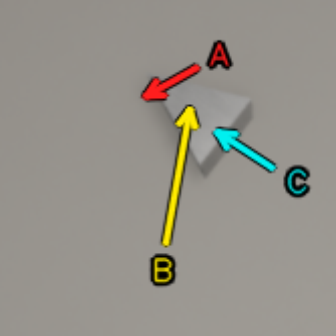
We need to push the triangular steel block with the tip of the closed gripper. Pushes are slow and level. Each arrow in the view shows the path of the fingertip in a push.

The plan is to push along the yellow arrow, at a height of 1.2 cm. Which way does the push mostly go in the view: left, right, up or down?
up

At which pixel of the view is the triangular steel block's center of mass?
(202, 121)

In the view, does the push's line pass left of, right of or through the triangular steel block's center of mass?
Left of it

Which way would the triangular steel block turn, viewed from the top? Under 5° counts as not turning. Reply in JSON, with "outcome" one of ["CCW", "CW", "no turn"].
{"outcome": "CW"}
